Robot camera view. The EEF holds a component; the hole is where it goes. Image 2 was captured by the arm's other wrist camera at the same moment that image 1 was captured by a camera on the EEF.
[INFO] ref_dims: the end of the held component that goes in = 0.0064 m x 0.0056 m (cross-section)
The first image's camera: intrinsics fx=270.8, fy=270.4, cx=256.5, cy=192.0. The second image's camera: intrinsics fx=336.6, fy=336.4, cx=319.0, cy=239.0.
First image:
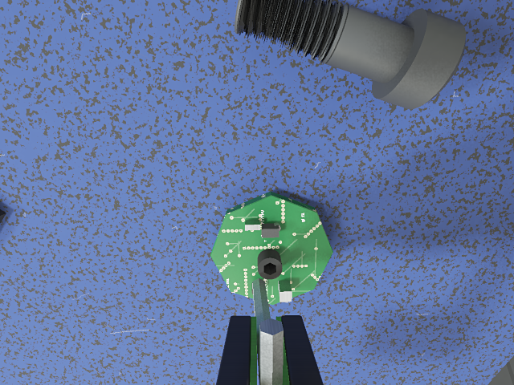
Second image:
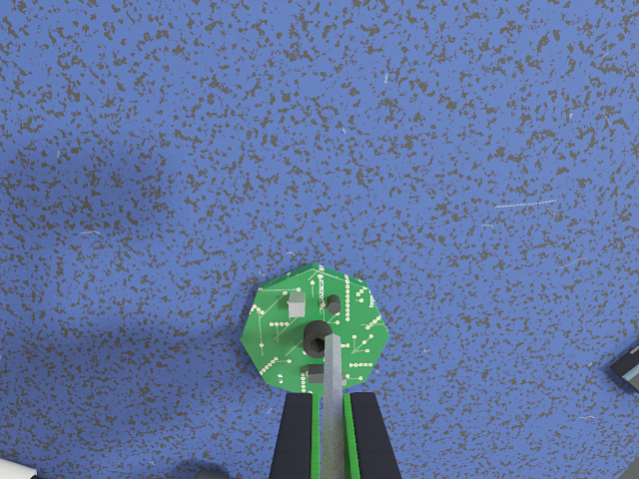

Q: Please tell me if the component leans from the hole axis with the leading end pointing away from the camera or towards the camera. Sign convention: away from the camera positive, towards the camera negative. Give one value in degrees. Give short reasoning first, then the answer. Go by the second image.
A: If it were straight, the component would be seen about 34° from end-on
It's seen about 40° from end-on
Its back end leans 40 - 34 = 6° away from the camera, so its leading end points towards the camera
=> -6
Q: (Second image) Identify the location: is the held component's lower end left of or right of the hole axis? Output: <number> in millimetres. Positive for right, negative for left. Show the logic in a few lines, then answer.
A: Leading end at (332, 339), hole at (318, 345)
Gap along the axis ≈ 4.1 mm
Pushed straight in, it lands at (332, 333)
Its miss has a component of 14.7 px right
Scale that way ≈ 2.65 px/mm
Offset = 14.7 / 2.65 = 5.5 mm
=> 5.5
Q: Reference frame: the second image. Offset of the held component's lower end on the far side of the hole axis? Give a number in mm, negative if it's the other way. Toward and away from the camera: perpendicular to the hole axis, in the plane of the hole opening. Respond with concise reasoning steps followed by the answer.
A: The second image: leading end at (332, 339), hole at (318, 345)
The first image: leading end at (258, 284), hole at (270, 268)
Let g be the gap along the axis, d the offset away from the second image's camera, and s the offset to the right in the second image
s ≈ 5.6 mm
In the second image it looks -2.0 mm out along the axis: 0.57 g + 0.82 d - 0.03 s = -2.0
In the first image it looks 6.2 mm out along the axis: 0.54 g - 0.84 d - 0.05 s = 6.2
Solving: g = 4.1 mm, d = -5.1 mm
=> -5.1
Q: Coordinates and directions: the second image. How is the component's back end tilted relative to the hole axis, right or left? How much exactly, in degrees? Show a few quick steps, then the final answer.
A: Leading end at (332, 339)
30 mm back along its center line: (332, 411)
If it were straight, that would be at (337, 401)
The difference has a component of 5.2 px left
At about 3.57 px/mm, that's 5.2 / 3.57 = 1.5 mm
Its back end leans asin(1.5 / 30) = 3° that way, so its leading end points right
=> 3 degrees left
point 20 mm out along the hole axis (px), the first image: (272, 297)
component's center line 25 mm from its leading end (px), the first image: (262, 319)
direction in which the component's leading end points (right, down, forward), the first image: [-0.05, -0.18, 0.98]
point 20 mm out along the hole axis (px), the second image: (318, 382)
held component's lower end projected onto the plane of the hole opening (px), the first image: (258, 278)
